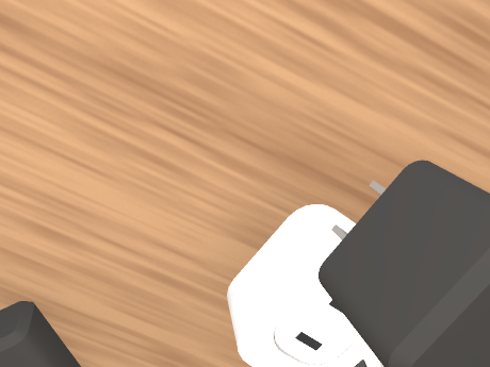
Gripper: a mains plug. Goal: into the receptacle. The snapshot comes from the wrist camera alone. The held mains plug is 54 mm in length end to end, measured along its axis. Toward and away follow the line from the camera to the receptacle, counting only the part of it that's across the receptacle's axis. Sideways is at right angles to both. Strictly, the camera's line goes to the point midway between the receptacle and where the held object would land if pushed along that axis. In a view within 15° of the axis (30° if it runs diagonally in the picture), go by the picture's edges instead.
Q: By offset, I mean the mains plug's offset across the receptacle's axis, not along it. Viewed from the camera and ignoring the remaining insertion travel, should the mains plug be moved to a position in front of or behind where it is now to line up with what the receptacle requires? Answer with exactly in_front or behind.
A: behind
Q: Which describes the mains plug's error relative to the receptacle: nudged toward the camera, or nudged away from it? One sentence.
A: It's nudged toward the camera.
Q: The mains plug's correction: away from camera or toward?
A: Away from the camera.
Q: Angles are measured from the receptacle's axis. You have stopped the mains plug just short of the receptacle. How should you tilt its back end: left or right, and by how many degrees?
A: Left, 7°
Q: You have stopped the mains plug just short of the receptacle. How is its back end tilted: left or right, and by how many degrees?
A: Right, 7°
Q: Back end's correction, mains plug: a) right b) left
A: b
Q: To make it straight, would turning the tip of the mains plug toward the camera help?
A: Yes
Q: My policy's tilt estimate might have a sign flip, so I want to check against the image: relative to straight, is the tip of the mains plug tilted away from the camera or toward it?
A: The tip is tilted away from the camera.
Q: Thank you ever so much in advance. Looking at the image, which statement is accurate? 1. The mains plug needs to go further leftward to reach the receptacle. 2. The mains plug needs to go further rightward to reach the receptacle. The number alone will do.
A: 1
